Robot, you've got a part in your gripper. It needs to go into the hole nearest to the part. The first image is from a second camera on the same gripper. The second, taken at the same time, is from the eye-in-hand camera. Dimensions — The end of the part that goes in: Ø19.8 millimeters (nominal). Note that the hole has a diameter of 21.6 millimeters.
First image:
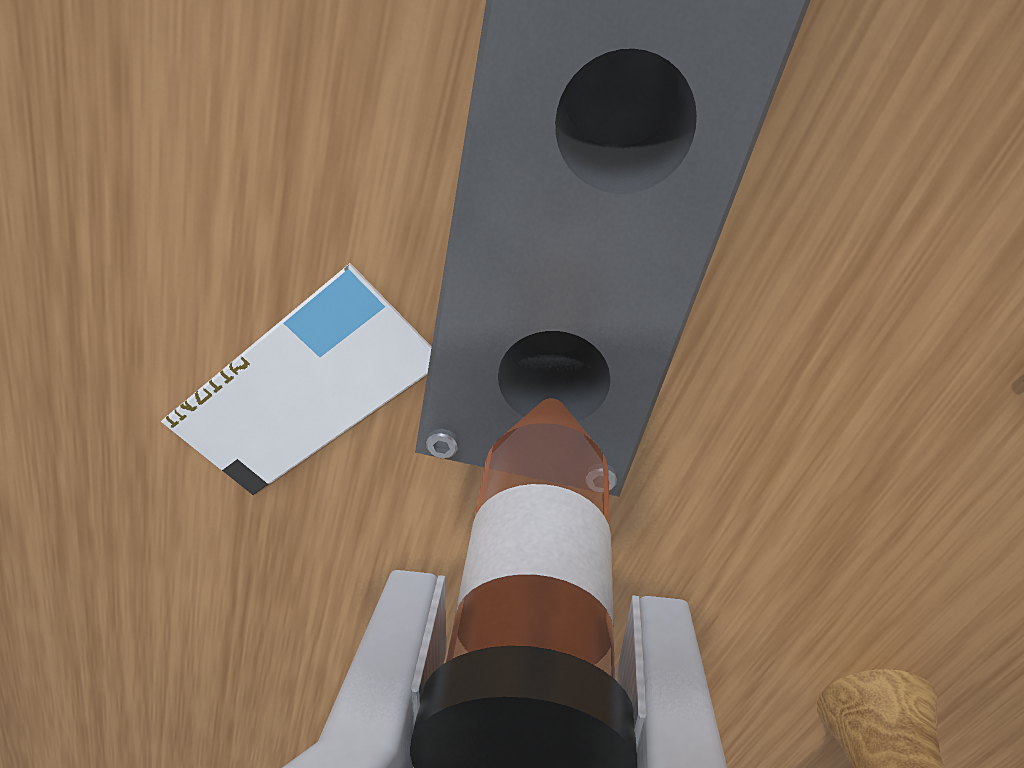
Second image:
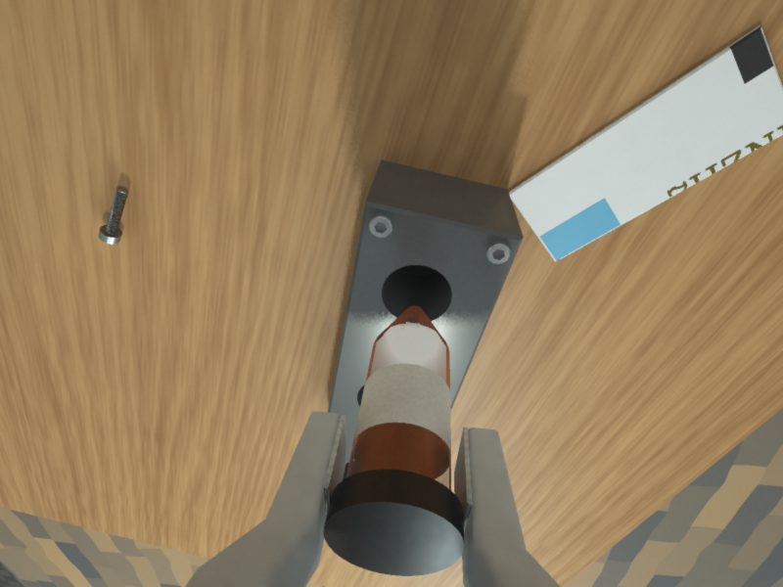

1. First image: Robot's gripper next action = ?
It's lined up and straight, so slide it straight in.
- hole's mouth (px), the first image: (553, 380)
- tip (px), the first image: (551, 409)
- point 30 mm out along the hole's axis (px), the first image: (544, 484)
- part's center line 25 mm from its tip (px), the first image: (543, 504)
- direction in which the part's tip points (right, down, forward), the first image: [0.09, -0.54, 0.84]
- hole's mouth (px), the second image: (416, 295)
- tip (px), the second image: (414, 312)
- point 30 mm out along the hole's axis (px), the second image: (410, 362)
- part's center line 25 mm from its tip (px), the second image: (408, 374)
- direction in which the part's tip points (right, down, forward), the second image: [0.10, -0.56, 0.82]
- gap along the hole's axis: 9.4 mm
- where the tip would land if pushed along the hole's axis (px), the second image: (416, 294)
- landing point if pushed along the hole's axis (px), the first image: (553, 381)
